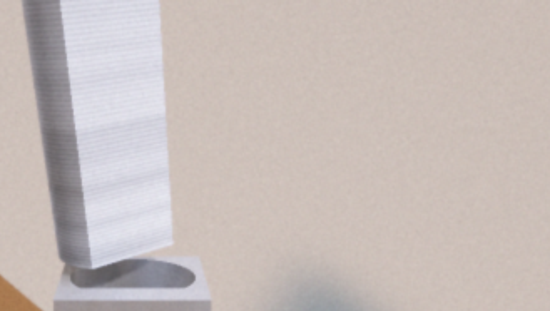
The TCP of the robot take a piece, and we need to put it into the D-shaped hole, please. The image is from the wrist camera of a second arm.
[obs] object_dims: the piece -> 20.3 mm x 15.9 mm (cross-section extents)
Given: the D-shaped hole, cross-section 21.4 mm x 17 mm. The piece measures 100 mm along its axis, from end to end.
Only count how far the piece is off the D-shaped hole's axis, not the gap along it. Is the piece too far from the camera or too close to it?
Too far from the camera, by 6.6 mm.
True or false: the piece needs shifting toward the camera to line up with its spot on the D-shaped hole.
True
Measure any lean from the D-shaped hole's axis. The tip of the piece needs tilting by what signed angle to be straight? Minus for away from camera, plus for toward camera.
+3.2°
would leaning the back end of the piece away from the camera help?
yes
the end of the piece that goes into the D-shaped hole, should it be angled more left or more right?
left
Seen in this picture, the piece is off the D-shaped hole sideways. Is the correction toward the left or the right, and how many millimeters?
Toward the right, 3.0 mm
